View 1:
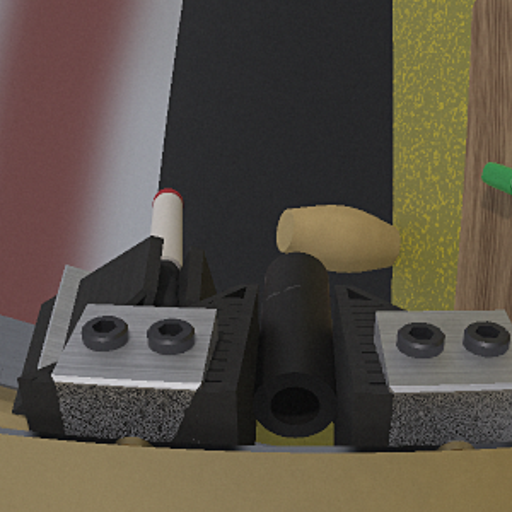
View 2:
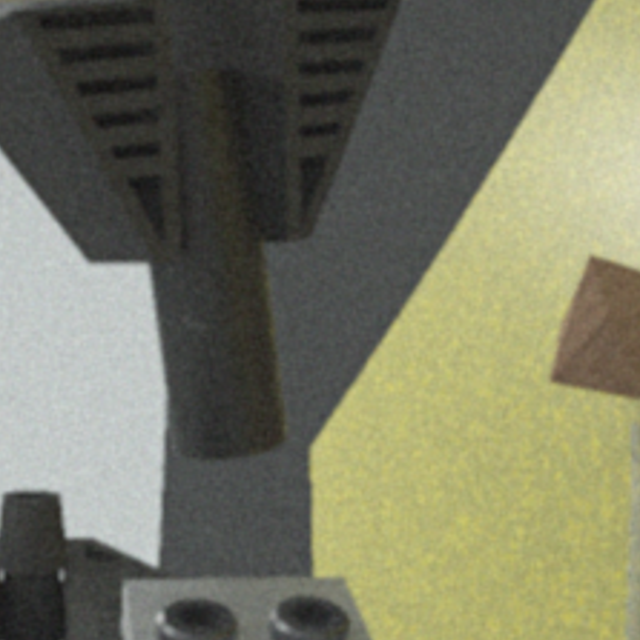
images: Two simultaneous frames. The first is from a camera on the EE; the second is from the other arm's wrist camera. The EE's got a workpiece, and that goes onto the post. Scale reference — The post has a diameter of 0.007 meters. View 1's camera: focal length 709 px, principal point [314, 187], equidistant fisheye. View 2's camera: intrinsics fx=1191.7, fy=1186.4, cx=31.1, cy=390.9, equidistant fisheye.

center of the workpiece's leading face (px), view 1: [296, 279]
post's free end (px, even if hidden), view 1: [162, 336]
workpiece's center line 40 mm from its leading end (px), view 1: [295, 403]
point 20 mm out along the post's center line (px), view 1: [160, 396]
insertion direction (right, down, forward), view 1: [-0.17, -0.36, 0.92]
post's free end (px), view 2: [31, 495]
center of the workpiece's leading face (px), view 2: [230, 446]
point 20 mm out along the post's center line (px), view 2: [31, 277]
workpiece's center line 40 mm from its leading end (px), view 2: [180, 84]
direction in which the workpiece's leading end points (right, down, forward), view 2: [0.15, 0.98, 0.15]
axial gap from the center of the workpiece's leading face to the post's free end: 1 mm
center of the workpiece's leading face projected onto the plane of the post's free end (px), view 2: [230, 456]
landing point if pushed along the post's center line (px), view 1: [295, 277]
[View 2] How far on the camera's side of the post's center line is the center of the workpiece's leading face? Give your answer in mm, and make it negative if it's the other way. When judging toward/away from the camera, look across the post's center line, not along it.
-23
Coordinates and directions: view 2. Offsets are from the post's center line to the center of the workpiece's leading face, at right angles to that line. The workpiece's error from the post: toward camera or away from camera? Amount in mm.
Away from camera, 23 mm.
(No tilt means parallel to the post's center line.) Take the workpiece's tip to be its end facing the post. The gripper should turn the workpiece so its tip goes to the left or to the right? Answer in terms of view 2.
So the tip goes to the left.
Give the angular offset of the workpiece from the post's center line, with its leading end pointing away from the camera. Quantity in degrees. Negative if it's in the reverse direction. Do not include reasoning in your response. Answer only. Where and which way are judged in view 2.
+3
